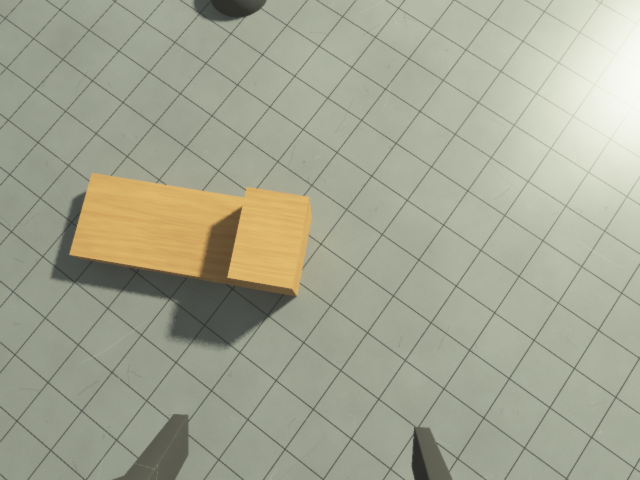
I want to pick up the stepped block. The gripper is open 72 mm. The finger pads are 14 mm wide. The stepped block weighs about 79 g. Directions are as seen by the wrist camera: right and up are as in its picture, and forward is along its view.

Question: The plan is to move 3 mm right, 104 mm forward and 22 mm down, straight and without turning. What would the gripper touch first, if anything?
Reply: Nothing

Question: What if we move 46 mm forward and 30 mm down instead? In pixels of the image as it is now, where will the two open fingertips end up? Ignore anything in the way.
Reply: (216, 467) and (392, 477)
